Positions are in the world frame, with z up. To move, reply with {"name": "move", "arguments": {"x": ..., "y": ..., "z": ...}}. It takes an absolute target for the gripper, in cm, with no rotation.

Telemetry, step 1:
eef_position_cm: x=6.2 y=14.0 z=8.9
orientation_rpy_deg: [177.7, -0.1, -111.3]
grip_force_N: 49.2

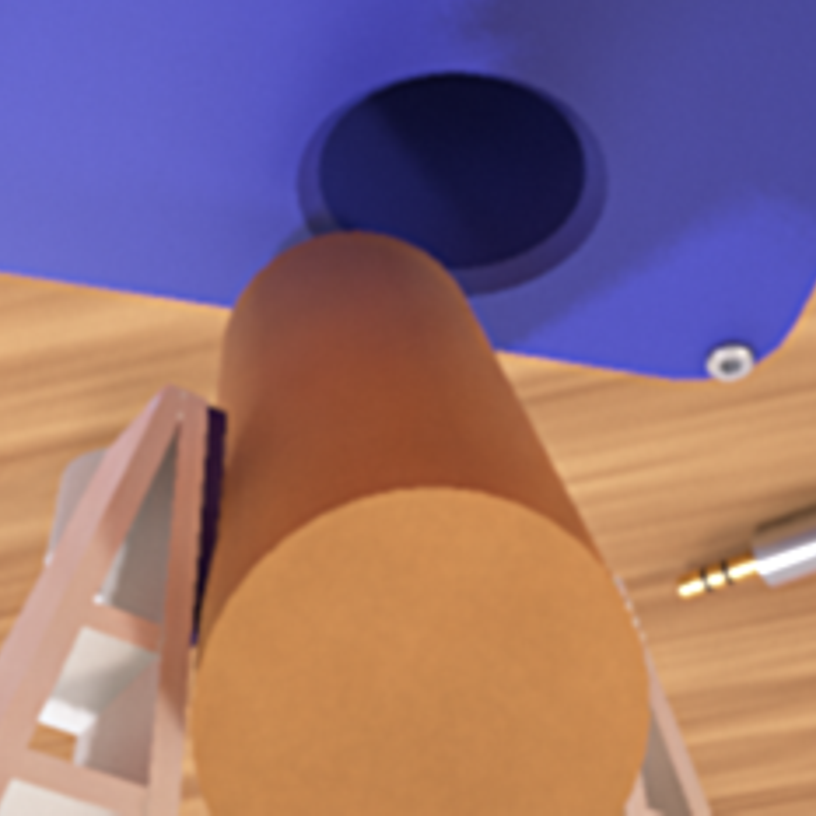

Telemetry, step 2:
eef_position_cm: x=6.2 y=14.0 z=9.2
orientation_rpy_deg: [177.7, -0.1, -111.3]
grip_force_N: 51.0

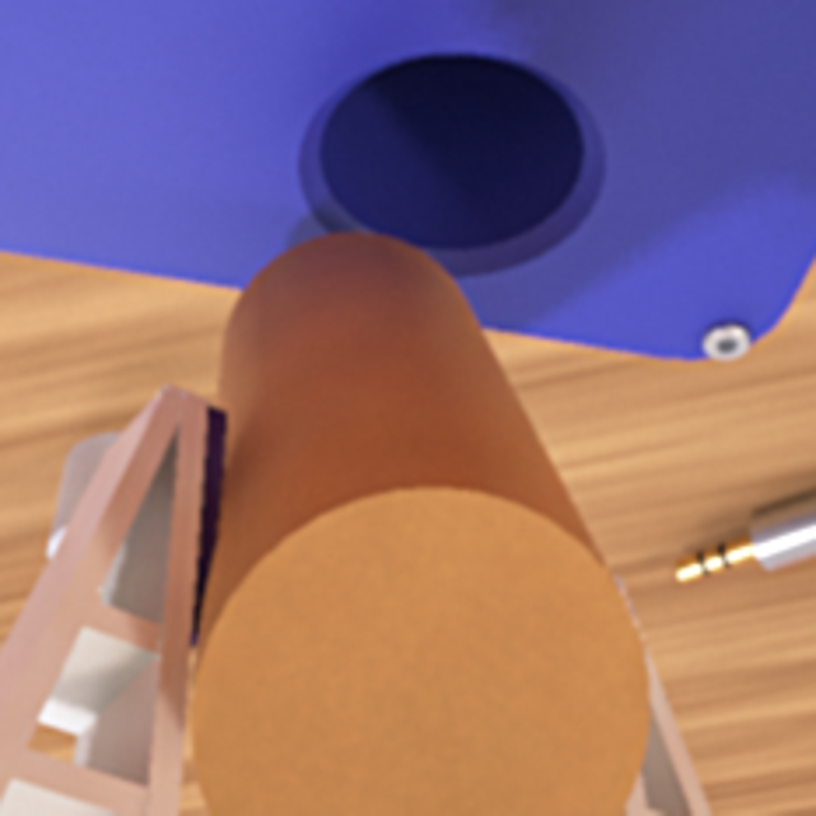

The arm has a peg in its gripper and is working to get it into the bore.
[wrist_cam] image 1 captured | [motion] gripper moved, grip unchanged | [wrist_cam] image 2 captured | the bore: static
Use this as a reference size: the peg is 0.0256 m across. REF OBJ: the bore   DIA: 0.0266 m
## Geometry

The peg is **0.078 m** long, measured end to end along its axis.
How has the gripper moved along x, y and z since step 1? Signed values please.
x=0.0 y=0.0 z=0.3
